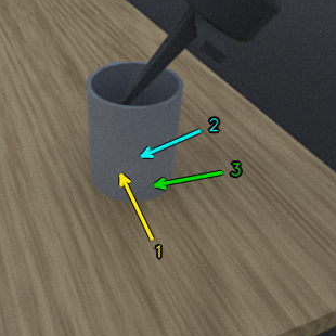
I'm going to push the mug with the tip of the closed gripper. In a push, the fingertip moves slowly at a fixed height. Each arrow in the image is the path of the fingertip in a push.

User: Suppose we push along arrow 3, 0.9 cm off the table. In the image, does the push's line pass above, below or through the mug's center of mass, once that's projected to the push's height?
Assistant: Below it

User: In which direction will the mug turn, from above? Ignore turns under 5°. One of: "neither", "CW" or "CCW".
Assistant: CW
